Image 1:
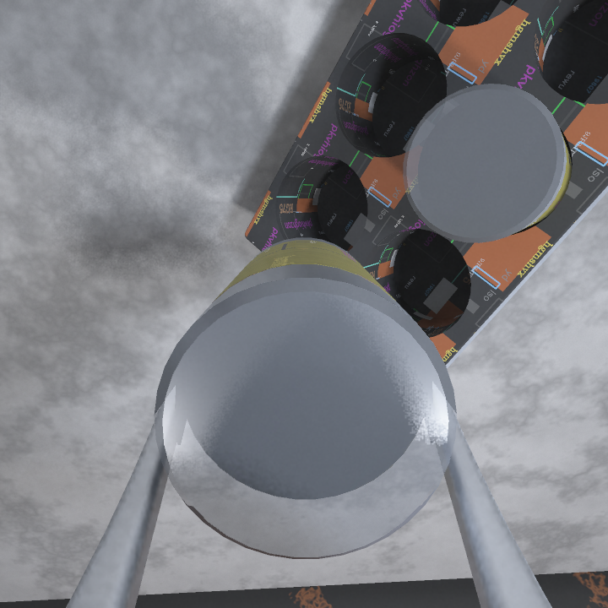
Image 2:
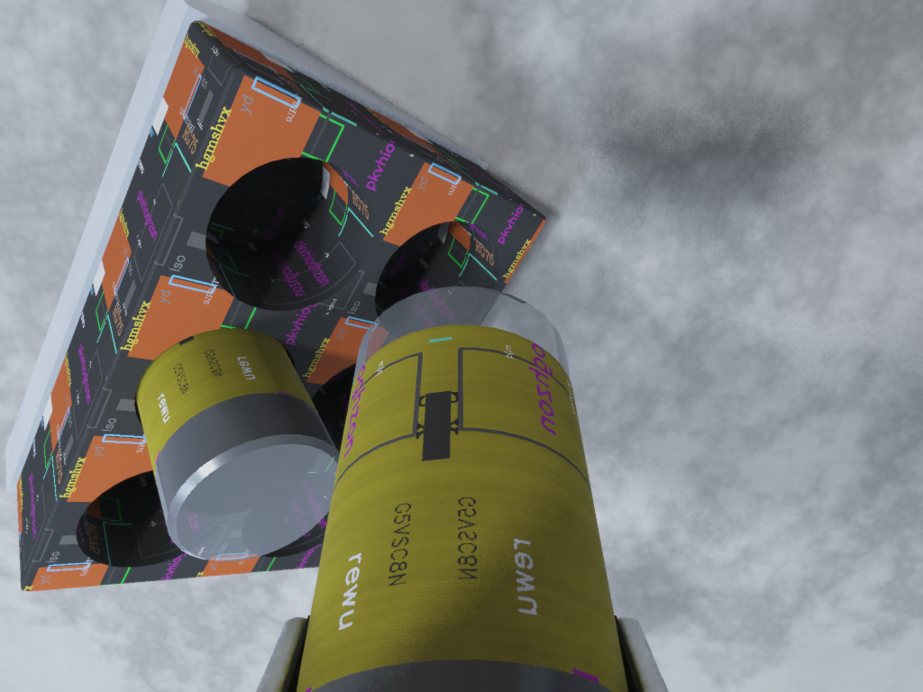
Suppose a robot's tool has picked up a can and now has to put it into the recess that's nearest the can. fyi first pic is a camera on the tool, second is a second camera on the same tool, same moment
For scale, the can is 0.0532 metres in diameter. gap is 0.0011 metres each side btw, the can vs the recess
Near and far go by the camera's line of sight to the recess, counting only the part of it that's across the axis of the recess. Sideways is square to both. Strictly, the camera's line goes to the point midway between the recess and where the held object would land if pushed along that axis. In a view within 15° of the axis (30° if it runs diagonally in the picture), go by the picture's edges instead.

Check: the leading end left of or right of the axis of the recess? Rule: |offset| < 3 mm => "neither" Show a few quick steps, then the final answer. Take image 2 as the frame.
Leading end at (462, 364), recess at (295, 239)
Gap along the axis ≈ 76.9 mm
Pushed straight in, it lands at (350, 228)
Its miss has a component of 50.9 px right
Scale that way ≈ 3.02 px/mm
Offset = 50.9 / 3.02 = 16.9 mm
=> Right
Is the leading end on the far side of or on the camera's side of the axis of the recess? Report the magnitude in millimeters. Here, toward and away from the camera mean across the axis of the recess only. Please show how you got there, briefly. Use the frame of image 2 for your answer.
Image 2: leading end at (462, 364), recess at (295, 239)
Image 1: leading end at (303, 307), recess at (413, 284)
Let g be the gap along the axis, d the offset away from image 2's camera, and s the offset to the right in image 2
s ≈ 16.9 mm
In image 2 it looks 48.5 mm out along the axis: 0.54 g + 0.84 d - 0.06 s = 48.5
In image 1 it looks -10.9 mm across the axis (down is positive): -0.99 d - 0.11 s = -10.9
Solving: g = 77.5 mm, d = 9.1 mm
=> Far side, 9.1 mm
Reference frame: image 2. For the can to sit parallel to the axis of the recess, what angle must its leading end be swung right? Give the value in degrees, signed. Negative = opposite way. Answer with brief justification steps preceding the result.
Leading end at (462, 364)
50 mm back along its center line: (462, 537)
If it were straight, that would be at (581, 509)
The difference has a component of 111.7 px left
At about 4.95 px/mm, that's 111.7 / 4.95 = 22.6 mm
Its back end leans asin(22.6 / 50) = 27° that way, so its leading end points right
=> -27
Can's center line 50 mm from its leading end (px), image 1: (304, 343)
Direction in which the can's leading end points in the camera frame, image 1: [0.01, -0.20, 0.98]
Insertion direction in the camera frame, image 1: [0.50, -0.18, 0.85]
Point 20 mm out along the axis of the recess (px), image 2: (315, 270)
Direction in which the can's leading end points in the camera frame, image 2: [0.00, -0.66, 0.75]
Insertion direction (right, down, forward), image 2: [-0.49, -0.57, 0.66]
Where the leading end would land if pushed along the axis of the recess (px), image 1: (376, 279)
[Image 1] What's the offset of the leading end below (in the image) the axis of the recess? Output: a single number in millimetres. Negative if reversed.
-9.9
